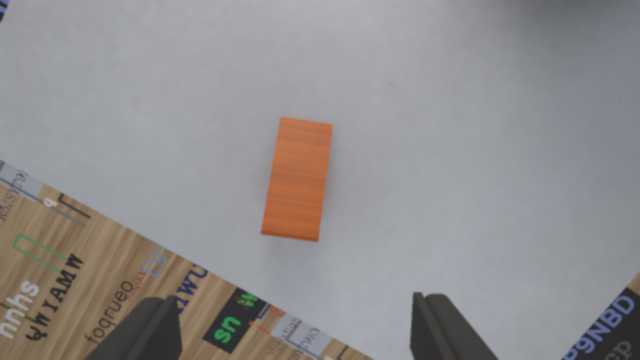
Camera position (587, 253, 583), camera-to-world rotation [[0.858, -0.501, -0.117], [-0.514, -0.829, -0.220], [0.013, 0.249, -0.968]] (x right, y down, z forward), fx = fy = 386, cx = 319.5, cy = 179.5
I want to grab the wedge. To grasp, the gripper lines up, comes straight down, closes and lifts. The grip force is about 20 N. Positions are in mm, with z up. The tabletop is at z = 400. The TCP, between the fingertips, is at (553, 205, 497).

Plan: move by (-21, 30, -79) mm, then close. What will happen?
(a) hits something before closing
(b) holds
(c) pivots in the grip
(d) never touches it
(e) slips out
a
